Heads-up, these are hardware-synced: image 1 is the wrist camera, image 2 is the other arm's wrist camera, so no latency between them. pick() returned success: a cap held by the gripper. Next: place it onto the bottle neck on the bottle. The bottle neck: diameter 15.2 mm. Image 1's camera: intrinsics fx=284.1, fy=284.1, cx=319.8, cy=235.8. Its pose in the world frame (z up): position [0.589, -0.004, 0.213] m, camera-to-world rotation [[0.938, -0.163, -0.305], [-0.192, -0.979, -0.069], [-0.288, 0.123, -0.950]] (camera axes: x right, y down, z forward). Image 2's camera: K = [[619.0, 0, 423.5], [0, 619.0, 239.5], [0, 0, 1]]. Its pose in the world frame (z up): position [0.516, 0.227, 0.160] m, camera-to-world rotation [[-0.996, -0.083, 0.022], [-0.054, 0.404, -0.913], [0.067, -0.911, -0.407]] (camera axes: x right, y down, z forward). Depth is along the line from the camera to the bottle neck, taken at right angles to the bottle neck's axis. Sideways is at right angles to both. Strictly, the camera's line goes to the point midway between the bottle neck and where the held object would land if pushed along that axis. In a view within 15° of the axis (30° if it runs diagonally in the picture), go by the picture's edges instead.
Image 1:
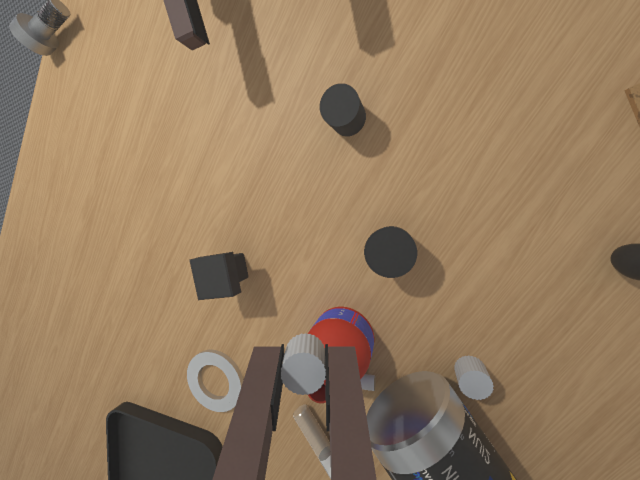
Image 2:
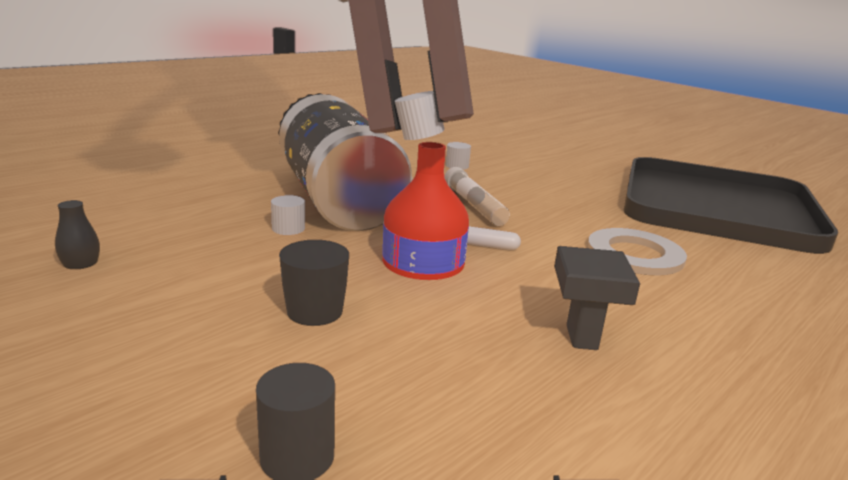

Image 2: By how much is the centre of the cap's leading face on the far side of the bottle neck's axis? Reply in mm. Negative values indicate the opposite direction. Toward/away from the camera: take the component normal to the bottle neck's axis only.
-30.8
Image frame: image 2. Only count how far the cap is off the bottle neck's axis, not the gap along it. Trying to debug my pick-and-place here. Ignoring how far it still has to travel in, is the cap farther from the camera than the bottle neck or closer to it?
Closer
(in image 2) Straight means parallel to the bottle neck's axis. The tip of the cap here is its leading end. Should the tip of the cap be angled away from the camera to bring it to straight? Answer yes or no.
yes
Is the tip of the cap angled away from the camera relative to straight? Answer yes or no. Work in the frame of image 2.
no
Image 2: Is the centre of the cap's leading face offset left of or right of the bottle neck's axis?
left
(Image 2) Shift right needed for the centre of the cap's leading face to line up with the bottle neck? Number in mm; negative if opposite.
4.5
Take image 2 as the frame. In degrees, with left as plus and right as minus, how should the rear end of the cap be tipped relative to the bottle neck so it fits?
-16.4°
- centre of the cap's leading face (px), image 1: (305, 352)
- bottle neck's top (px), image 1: (318, 391)
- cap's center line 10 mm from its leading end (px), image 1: (304, 363)
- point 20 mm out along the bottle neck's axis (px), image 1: (306, 416)
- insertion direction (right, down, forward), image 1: [0.29, -0.12, 0.95]
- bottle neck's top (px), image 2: (432, 145)
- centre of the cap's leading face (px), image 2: (424, 134)
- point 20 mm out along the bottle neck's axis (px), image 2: (434, 108)
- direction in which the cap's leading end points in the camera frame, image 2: [0.22, 0.91, 0.34]
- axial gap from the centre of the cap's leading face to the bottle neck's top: 13.7 mm
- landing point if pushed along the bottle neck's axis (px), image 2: (422, 161)
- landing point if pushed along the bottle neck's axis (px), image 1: (313, 339)
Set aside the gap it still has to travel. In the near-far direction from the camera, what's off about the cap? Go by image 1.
It's too near the camera.
